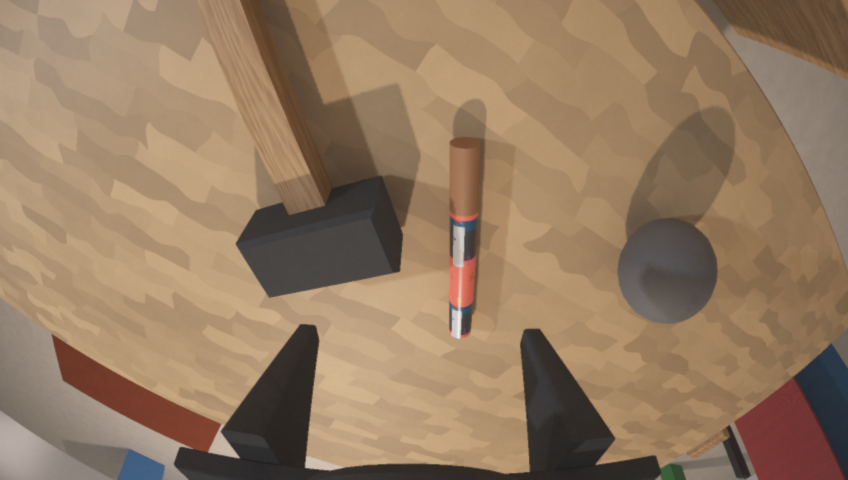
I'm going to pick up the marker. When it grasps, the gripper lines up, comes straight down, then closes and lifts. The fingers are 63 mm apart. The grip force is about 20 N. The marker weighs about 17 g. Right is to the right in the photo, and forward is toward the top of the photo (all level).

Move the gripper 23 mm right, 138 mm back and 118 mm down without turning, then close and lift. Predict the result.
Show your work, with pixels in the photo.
Open fingertips: (412, 337) and (496, 338)
Their height above the table: 5 mm
Way in: clear.
Between the pads: nothing. They close 8 mm to the side of it.
Answer: The fingers miss it, and close on air.
